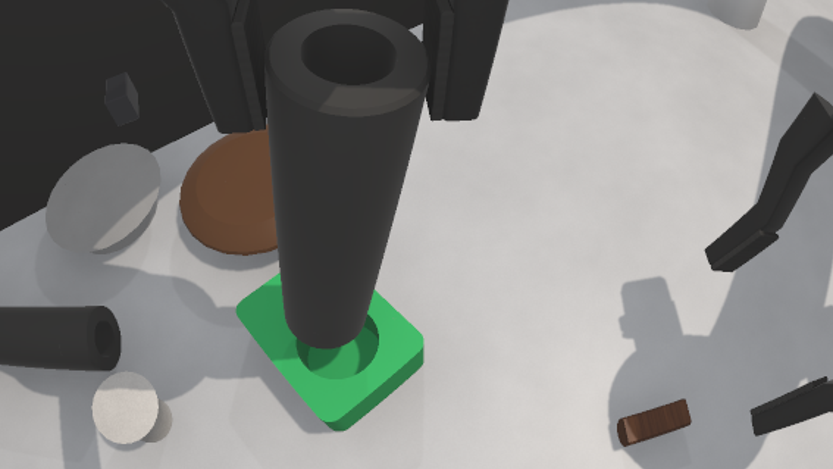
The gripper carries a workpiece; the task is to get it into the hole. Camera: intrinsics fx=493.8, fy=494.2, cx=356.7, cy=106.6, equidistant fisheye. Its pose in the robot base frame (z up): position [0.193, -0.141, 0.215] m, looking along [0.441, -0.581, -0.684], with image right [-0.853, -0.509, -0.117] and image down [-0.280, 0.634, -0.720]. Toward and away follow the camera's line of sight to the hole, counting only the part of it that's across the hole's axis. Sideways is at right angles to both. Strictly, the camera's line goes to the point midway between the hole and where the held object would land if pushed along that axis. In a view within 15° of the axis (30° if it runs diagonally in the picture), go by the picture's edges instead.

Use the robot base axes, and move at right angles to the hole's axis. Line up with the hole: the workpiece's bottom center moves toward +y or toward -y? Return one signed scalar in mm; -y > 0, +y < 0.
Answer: -6.4
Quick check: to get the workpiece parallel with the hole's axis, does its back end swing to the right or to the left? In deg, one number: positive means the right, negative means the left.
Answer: -10
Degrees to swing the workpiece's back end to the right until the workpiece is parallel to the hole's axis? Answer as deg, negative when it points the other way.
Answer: -10
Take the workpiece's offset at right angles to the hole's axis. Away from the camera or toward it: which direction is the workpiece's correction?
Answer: Toward the camera.
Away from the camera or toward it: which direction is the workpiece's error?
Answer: Away from the camera.
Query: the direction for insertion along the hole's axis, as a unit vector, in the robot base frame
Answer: [0.00, 0.00, -1.00]
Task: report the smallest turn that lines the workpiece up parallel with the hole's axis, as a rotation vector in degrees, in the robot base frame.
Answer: [-5, 11, 0]
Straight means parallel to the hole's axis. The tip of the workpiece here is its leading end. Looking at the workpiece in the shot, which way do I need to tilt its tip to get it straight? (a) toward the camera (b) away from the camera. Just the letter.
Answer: a
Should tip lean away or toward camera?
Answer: toward
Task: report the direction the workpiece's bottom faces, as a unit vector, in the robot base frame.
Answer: [0.18, 0.09, -0.98]
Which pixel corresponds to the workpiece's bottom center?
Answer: (325, 311)
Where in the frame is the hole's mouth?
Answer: (337, 340)
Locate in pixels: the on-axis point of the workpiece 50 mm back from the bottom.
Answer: (330, 251)
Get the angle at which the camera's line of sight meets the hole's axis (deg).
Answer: 21°
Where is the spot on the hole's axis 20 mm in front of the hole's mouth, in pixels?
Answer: (328, 322)
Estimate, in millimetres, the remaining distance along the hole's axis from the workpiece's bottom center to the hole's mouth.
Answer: 8.4 mm
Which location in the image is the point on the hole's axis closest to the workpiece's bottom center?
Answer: (333, 333)
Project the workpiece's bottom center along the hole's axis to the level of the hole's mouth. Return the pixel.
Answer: (328, 318)
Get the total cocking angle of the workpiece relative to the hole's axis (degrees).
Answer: 12°
